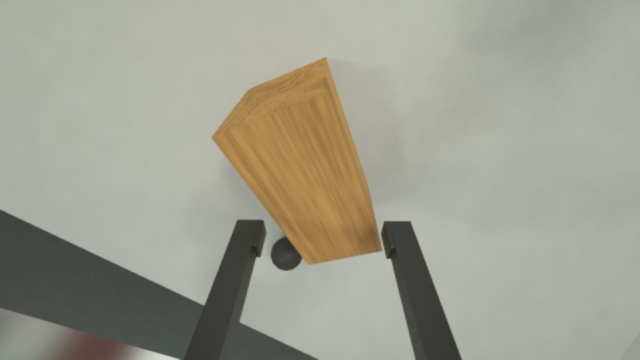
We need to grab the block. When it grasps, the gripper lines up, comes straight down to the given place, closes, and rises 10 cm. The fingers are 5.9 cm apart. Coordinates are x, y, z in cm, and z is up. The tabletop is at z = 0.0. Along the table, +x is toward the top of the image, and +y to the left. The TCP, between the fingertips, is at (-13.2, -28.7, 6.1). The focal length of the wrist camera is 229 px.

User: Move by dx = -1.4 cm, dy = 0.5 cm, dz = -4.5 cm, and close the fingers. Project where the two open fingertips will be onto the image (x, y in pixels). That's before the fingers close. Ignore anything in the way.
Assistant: (274, 187) and (358, 188)

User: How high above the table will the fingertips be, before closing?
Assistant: 1.6 cm

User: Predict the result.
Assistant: A finger hits the block on the way in.
